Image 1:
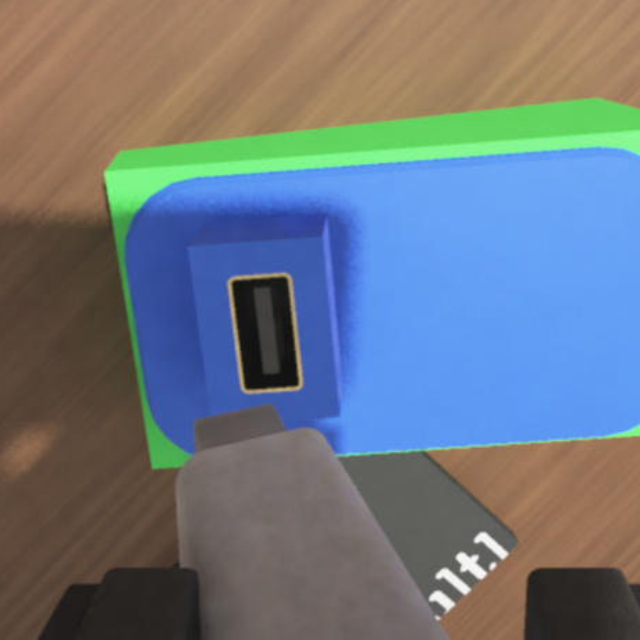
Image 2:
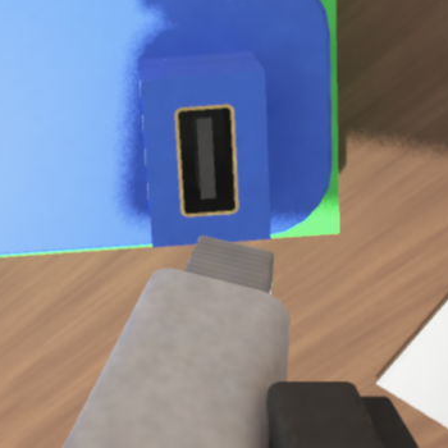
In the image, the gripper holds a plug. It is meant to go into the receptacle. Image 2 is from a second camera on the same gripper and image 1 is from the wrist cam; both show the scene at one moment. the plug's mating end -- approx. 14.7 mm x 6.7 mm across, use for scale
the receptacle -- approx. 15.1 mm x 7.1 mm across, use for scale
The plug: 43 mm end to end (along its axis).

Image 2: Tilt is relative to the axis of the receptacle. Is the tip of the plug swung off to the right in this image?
Yes.

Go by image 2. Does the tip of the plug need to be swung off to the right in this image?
No.

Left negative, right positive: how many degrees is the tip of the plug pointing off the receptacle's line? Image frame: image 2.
22°

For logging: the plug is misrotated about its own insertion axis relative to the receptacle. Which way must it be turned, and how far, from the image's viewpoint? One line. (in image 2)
counterclockwise 4 degrees

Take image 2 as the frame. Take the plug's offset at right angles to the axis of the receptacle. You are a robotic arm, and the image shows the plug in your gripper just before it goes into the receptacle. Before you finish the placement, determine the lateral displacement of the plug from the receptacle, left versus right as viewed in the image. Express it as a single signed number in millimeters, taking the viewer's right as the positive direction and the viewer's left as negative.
-1.6 mm
